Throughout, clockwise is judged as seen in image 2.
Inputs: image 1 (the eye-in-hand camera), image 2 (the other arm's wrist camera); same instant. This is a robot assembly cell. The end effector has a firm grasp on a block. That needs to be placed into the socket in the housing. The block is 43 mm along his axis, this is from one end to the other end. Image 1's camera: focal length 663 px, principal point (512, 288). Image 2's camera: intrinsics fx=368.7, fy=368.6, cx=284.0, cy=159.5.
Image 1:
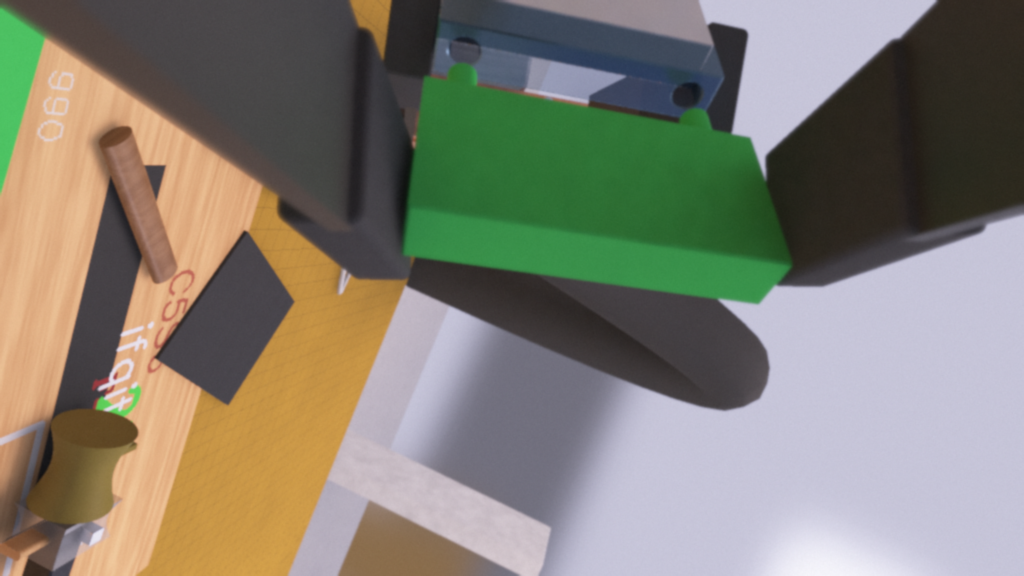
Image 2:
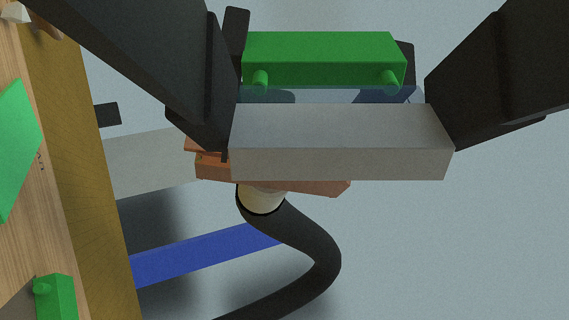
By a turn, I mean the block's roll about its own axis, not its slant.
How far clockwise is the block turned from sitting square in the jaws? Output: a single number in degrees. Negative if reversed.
-12
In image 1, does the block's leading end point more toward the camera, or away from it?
Away
